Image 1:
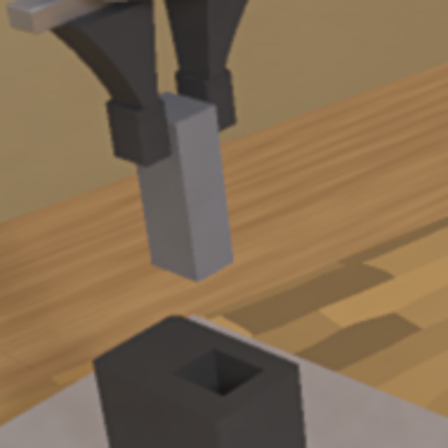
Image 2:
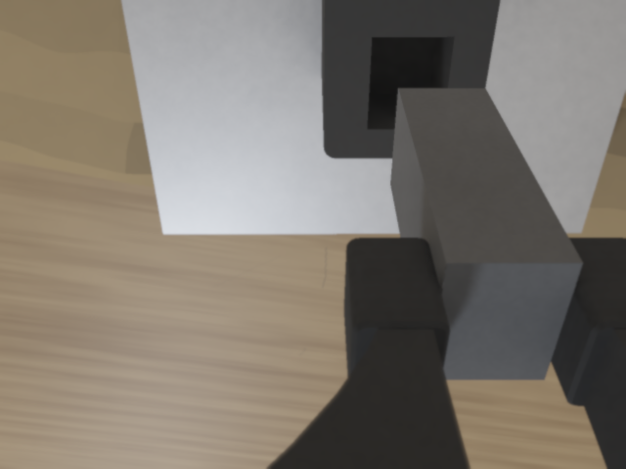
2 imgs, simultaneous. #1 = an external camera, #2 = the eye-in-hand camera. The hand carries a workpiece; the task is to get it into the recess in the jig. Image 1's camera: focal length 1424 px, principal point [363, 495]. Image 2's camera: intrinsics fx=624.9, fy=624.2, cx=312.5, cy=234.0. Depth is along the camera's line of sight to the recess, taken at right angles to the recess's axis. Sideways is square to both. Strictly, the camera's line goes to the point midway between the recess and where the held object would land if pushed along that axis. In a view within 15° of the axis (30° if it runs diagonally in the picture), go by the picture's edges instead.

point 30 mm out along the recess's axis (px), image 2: [428, 147]
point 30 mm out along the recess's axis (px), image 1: [206, 284]
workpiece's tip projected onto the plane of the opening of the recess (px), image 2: [410, 65]
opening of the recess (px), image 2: [408, 85]

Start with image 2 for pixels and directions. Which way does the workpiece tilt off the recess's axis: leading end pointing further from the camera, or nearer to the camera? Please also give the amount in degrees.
0 degrees
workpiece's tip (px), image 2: [435, 138]
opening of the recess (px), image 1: [218, 371]
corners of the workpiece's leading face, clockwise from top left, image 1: [151, 264], [188, 245], [233, 262], [197, 282]
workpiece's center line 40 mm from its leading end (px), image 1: [174, 133]
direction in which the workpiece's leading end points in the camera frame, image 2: [0.00, -0.59, 0.81]
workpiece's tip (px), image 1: [192, 263]
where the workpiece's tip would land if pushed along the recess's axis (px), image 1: [207, 367]
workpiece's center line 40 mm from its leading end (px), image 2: [485, 284]

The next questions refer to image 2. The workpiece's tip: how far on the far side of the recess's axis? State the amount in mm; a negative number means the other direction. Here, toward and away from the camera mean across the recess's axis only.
-4
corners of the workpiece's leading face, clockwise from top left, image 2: [398, 88], [485, 88], [469, 183], [390, 183]

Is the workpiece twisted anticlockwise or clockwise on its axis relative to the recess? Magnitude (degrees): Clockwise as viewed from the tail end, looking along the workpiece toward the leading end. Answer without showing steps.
0 degrees

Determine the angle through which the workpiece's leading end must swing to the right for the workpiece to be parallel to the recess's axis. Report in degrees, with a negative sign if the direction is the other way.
0

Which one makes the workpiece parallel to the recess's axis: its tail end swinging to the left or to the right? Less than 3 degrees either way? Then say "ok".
ok

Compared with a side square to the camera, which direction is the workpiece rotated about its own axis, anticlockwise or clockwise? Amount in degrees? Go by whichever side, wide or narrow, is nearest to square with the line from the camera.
clockwise, 23 degrees
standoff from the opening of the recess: 35 mm
